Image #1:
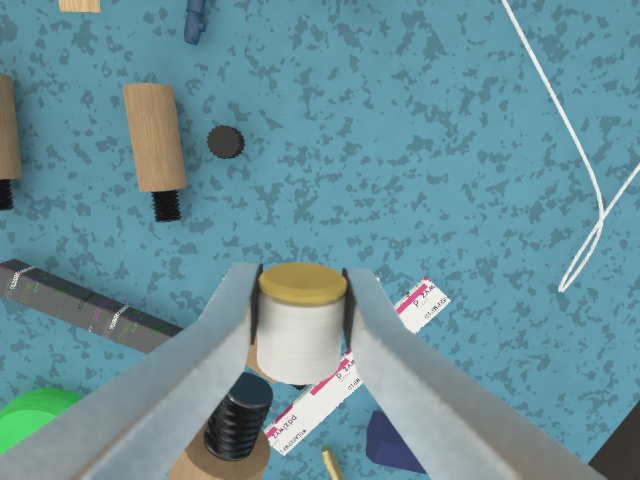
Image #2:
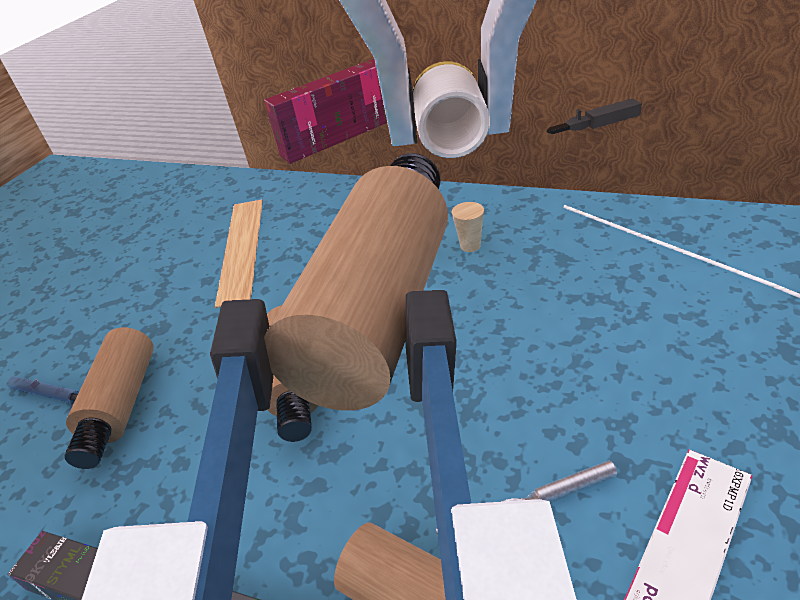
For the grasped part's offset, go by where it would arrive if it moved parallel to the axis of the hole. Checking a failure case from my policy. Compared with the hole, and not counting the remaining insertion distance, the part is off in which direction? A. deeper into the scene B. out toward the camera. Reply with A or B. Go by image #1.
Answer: A
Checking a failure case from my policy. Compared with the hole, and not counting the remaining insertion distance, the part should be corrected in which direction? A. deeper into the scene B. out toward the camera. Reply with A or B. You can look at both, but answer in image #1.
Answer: B
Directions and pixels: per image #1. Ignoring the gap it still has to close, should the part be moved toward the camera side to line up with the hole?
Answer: Yes
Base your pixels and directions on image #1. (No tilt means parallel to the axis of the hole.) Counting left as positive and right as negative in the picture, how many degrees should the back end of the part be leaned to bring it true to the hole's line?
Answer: -18°
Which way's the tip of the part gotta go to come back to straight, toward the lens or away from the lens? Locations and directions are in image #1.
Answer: Toward
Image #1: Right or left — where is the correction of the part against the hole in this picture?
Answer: Right
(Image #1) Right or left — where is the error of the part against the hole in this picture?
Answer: Left
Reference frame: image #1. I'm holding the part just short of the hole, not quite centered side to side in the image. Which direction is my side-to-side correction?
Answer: Rightward.
